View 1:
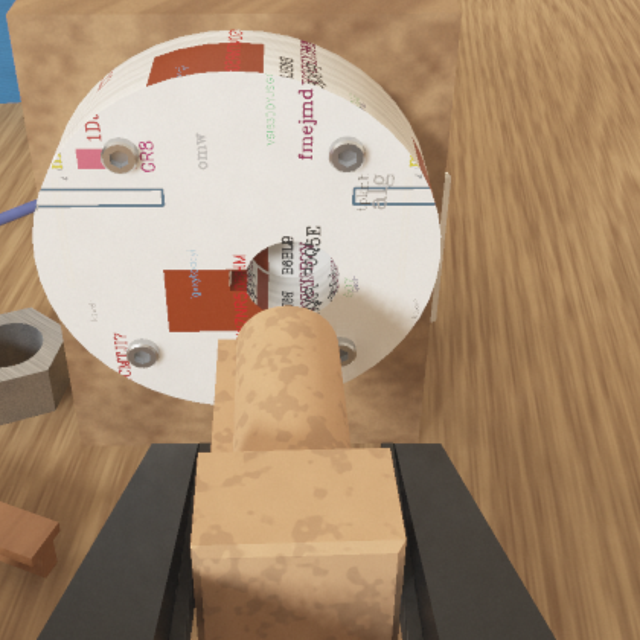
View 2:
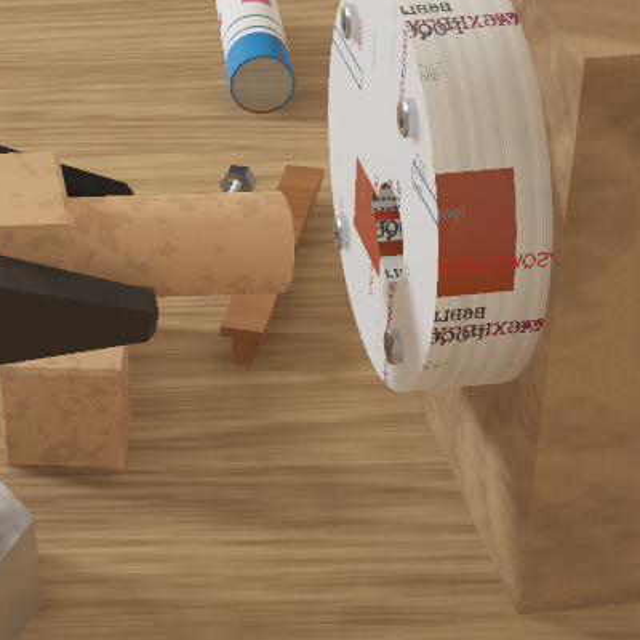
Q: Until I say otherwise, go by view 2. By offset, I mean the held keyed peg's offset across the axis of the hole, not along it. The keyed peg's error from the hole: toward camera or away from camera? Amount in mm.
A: Away from camera, 1 mm.
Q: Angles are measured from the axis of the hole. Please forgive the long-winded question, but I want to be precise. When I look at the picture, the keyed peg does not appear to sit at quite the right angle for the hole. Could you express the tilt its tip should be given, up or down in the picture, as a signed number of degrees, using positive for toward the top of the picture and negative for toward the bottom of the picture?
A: +3°
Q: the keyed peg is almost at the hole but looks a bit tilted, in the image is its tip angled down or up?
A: its tip is angled down.
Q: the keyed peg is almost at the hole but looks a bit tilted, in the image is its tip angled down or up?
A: its tip is angled down.
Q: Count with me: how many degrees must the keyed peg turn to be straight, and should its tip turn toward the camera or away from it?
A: 3 degrees, toward the camera.
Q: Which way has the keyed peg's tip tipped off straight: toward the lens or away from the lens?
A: Away from the lens, by 3°.
